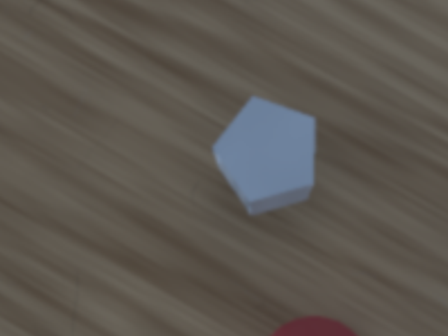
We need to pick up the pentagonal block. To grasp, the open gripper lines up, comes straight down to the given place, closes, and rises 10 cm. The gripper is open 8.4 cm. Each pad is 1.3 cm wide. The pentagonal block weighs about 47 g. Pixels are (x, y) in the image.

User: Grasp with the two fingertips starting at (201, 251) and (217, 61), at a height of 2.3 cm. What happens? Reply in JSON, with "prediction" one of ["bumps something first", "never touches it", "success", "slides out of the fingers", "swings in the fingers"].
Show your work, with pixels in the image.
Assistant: Way in: clear.
The fingers overlap it by 1.9 cm from their tips.
They meet a corner or a slope.
That's too steep for friction to hold.
Answer: {"prediction": "slides out of the fingers"}
